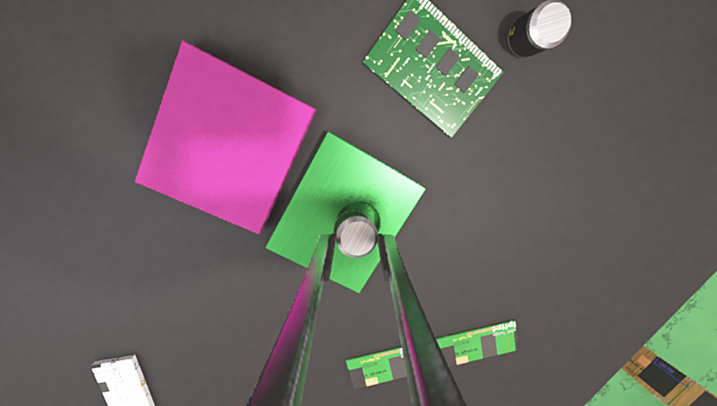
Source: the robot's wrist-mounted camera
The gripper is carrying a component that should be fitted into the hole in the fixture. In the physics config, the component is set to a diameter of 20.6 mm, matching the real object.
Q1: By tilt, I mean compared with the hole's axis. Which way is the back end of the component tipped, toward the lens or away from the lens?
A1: Toward the lens
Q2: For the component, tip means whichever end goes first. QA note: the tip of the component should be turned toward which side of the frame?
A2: Right
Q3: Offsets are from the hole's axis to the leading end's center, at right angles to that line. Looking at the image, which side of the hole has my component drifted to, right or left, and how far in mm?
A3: Left, 4.3 mm
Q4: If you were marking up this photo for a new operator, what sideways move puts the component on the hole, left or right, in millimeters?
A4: Right, 4.3 mm
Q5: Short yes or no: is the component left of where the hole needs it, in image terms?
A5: Yes
